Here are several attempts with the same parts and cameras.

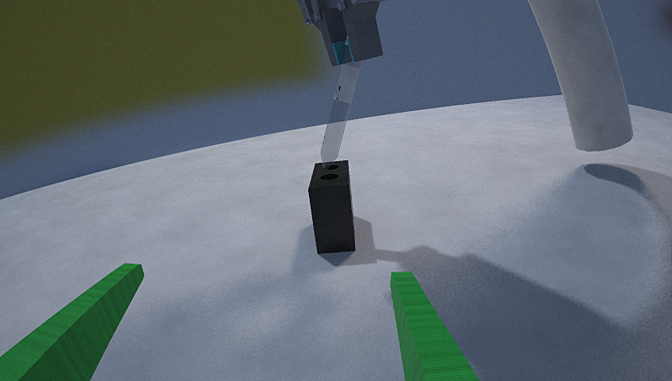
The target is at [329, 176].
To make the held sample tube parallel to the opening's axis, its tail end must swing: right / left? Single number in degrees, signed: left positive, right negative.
20

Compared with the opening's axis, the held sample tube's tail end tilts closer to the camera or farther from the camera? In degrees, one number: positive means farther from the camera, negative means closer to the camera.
3

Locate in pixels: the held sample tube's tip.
[325, 169]

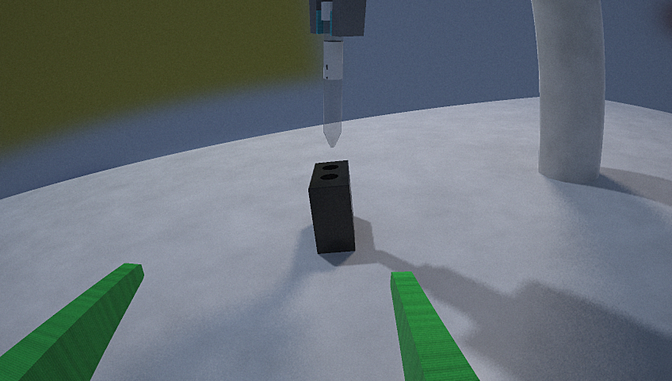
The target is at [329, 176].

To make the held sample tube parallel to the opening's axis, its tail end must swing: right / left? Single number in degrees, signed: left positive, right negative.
6

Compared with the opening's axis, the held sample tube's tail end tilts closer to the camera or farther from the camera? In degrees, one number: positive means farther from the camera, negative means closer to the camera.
-9

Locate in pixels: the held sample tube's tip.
[332, 146]

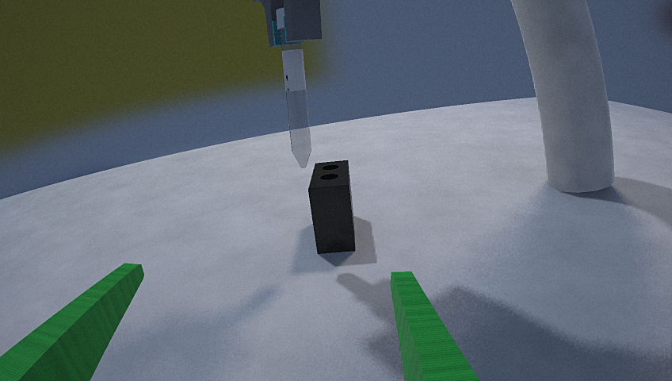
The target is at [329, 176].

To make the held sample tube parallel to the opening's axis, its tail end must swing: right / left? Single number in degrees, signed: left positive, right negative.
2

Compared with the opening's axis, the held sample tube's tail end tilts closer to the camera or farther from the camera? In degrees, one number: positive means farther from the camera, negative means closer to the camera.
0

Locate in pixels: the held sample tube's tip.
[303, 167]

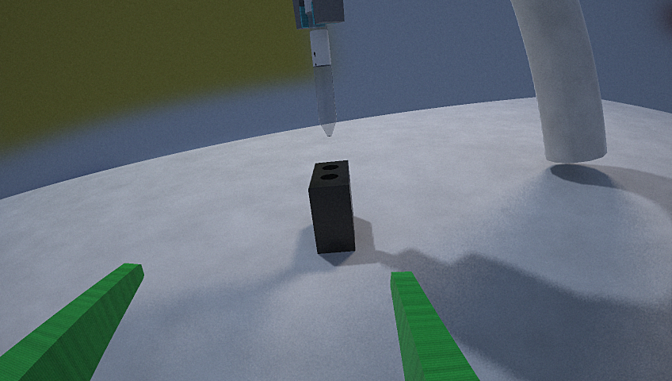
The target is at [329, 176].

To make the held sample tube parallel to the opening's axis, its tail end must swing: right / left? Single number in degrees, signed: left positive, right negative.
1

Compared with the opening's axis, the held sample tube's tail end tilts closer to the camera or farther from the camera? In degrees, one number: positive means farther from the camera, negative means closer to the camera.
5

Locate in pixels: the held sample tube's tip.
[329, 136]

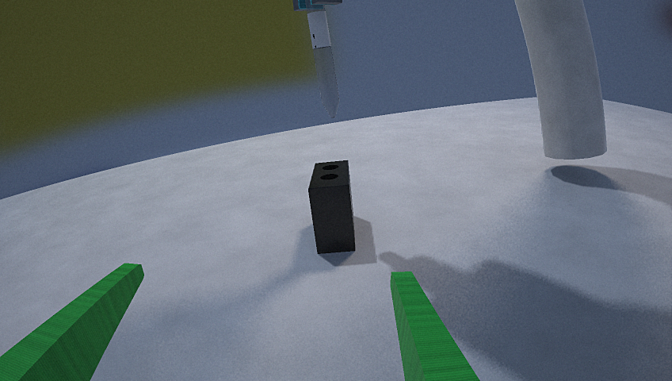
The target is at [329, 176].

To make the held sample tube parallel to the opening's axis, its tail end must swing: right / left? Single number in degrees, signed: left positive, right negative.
-3

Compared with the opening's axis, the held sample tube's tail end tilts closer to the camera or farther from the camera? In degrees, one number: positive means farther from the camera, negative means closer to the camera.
0

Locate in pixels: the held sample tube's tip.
[333, 117]
